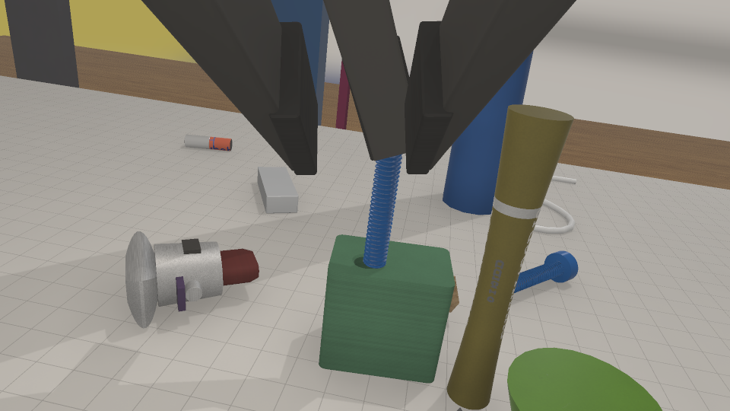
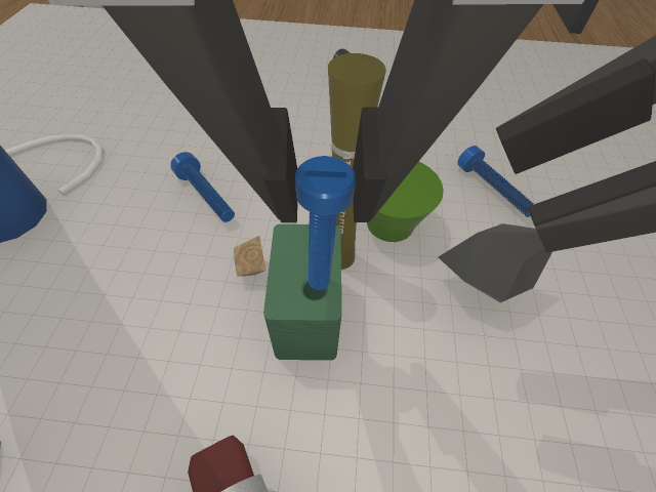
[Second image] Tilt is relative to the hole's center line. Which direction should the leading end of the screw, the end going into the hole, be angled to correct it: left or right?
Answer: right
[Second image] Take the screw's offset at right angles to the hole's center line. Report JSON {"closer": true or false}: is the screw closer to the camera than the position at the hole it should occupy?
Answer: {"closer": false}
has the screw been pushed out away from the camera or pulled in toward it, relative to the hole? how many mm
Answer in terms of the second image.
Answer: pushed out away from the camera, 4.0 mm
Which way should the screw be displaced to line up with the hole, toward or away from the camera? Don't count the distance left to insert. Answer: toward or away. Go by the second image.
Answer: toward
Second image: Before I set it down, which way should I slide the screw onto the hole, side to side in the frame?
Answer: Left
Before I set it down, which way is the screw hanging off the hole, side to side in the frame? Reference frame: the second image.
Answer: Right
